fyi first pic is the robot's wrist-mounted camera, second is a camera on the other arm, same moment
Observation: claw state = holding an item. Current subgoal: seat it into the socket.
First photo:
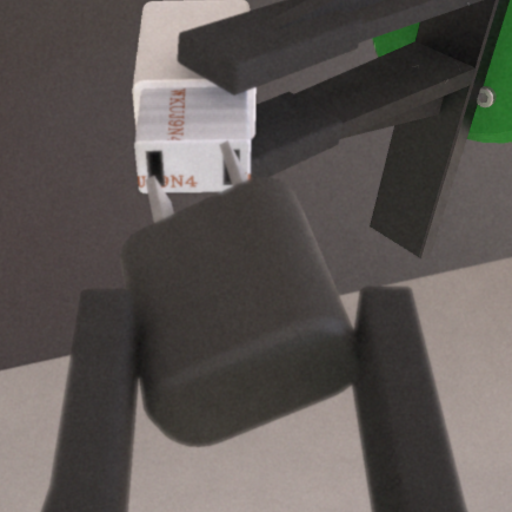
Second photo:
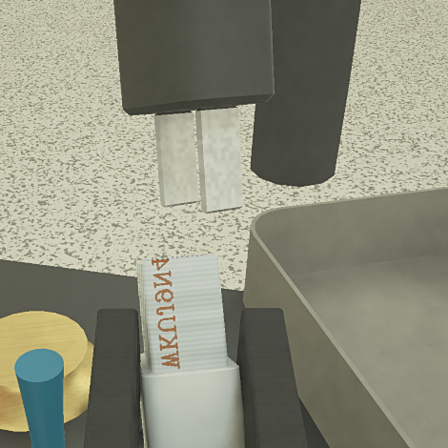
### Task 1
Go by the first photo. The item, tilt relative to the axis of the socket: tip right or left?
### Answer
left
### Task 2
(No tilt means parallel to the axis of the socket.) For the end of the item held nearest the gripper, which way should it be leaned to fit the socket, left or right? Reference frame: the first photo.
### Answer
left
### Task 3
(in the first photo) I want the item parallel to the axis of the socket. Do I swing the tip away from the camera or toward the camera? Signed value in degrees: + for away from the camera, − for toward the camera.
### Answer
-1
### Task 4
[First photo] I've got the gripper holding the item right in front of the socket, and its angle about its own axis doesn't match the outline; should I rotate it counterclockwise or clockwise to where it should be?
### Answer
Rotate it 22° clockwise.
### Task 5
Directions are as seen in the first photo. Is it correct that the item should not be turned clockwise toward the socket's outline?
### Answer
No
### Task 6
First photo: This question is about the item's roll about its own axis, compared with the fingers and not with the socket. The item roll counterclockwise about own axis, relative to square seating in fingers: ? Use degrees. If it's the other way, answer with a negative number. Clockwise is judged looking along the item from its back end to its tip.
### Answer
22
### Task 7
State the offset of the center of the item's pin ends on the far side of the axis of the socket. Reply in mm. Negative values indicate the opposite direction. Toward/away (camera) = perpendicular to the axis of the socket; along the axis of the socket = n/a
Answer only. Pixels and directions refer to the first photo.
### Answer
-4.9
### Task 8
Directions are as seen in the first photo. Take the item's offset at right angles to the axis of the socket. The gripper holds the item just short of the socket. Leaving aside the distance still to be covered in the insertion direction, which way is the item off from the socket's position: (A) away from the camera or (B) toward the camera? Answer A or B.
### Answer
B
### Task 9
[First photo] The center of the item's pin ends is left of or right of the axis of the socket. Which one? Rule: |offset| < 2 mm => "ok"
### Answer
ok
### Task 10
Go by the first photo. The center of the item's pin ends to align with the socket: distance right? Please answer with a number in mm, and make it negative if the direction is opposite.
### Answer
-0.2
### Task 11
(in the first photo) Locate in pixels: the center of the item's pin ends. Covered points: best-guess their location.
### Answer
[194, 172]
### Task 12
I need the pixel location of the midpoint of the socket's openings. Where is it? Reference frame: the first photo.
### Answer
[193, 168]
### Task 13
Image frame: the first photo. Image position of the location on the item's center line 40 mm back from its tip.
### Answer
[251, 375]
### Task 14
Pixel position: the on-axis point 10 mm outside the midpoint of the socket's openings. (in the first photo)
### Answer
[192, 207]
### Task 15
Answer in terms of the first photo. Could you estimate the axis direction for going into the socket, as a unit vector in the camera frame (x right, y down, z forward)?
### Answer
[0.03, -0.67, 0.74]
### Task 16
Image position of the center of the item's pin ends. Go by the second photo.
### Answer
[200, 207]
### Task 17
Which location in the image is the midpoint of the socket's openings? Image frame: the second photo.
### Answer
[173, 257]
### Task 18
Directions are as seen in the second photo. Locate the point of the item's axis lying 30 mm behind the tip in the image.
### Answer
[187, 5]
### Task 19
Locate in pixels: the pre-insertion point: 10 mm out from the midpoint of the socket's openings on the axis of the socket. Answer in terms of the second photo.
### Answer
[167, 193]
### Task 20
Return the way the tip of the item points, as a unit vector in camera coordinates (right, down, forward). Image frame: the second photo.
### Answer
[0.09, 0.98, 0.19]
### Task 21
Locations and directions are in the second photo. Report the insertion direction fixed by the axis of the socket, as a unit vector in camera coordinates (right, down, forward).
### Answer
[0.10, 1.00, 0.00]
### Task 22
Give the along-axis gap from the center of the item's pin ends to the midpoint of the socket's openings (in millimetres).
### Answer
7.3 mm
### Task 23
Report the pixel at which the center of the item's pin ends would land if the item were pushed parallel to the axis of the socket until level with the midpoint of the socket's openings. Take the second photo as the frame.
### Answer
[204, 254]
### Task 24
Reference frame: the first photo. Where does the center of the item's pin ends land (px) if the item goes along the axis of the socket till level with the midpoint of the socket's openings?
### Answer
[194, 144]
